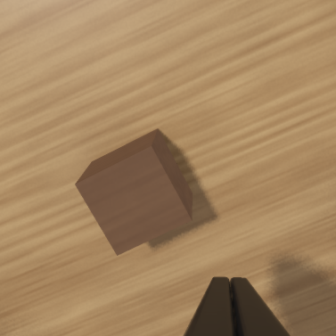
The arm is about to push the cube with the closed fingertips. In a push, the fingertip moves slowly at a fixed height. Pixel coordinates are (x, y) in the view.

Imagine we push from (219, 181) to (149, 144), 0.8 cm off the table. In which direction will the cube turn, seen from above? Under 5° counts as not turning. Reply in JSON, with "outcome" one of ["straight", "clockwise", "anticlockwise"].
{"outcome": "anticlockwise"}
